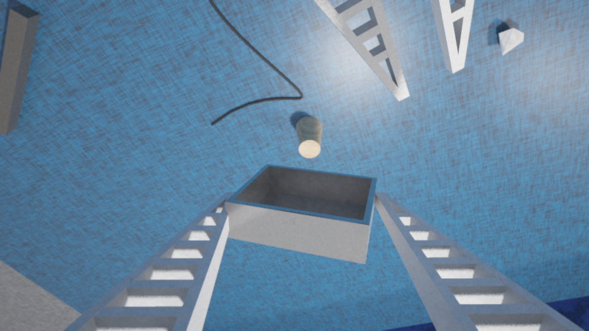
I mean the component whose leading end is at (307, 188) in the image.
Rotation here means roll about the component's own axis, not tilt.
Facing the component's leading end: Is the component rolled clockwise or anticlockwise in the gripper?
Clockwise

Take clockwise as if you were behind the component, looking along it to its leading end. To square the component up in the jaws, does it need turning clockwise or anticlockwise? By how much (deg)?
Clockwise, 18°
